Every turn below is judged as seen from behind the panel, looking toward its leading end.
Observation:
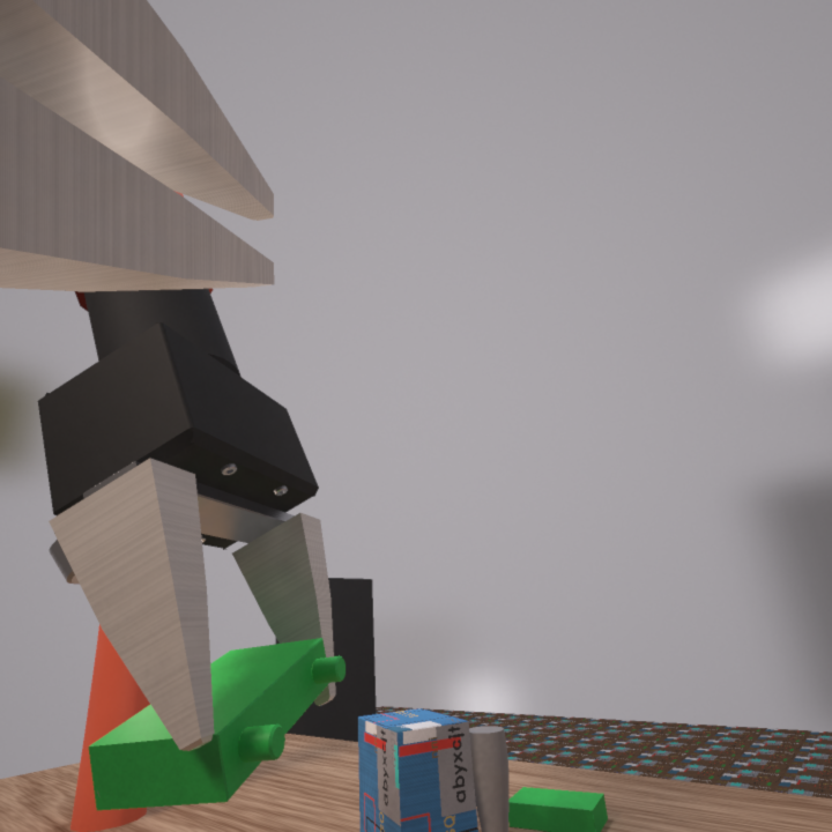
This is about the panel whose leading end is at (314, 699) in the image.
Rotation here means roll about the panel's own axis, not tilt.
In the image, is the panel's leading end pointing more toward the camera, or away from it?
Toward

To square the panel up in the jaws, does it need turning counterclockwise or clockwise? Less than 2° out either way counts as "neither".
Counterclockwise
